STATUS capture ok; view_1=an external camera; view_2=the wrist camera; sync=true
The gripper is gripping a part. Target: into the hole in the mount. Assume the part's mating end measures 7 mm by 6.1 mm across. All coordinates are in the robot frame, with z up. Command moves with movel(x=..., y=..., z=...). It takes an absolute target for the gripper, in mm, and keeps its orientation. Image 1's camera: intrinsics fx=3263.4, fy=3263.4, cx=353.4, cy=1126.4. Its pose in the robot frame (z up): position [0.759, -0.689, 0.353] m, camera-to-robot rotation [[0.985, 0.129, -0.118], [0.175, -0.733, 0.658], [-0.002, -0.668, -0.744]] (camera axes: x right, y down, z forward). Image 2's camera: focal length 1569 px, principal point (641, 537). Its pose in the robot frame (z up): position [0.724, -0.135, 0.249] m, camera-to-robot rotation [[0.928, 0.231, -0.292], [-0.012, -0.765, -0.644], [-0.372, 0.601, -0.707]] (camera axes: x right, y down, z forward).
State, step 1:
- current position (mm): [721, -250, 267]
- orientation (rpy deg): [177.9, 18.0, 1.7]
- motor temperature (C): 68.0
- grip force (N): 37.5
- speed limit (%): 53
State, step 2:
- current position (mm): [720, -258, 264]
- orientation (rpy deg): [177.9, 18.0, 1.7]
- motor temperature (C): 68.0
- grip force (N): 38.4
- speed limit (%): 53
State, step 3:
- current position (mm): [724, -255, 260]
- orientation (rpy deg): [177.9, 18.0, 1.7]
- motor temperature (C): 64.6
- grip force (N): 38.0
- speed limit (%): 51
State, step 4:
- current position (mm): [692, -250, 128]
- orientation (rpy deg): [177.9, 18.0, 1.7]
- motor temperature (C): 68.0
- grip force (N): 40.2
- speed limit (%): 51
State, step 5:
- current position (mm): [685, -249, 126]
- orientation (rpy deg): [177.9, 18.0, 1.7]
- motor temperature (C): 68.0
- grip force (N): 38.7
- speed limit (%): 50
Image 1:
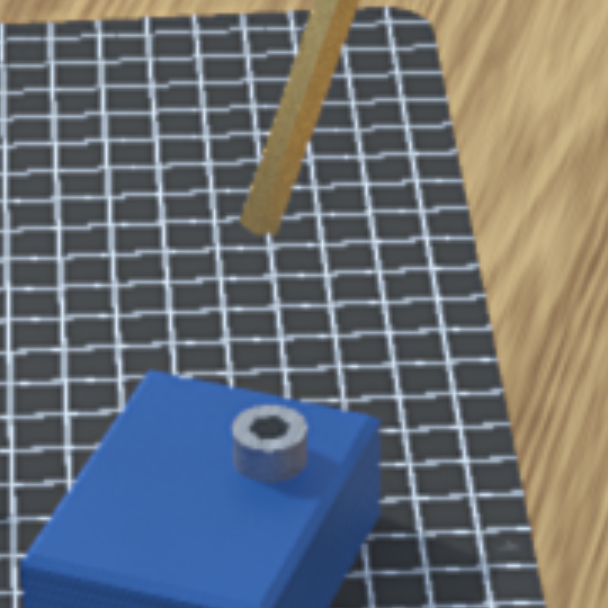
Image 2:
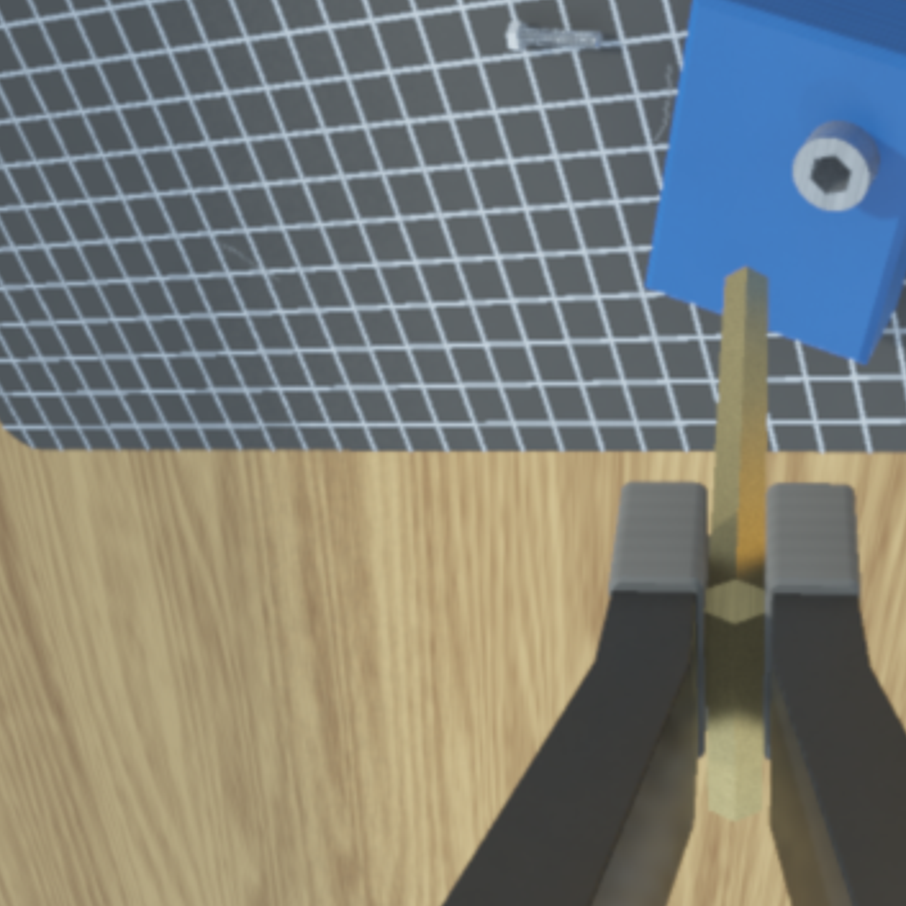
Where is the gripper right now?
[685, -249, 126]

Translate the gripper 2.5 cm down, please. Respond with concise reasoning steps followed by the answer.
Now at [685, -249, 126]
Move by [0, 0, -25]
x: 685 + 0 = 685
y: -249 + 0 = -249
z: 126 - 25 = 101
Answer: movel(x=685, y=-249, z=101)

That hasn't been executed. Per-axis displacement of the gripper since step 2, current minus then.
[-35, 9, -138]
